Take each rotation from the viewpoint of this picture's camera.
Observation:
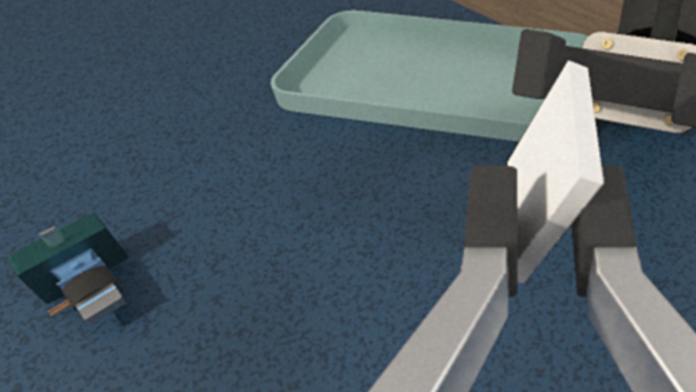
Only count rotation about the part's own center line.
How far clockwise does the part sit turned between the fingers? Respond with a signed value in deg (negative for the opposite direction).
24
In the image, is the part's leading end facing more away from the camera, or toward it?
Away
